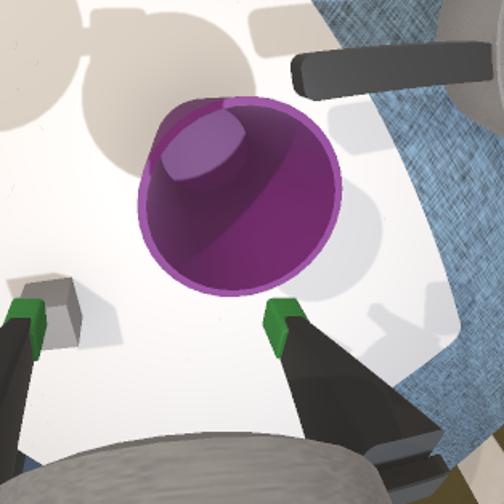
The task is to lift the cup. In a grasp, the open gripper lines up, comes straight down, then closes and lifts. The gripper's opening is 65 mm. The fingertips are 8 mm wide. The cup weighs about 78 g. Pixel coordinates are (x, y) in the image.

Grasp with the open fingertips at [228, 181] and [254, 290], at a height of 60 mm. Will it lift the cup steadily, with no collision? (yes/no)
yes
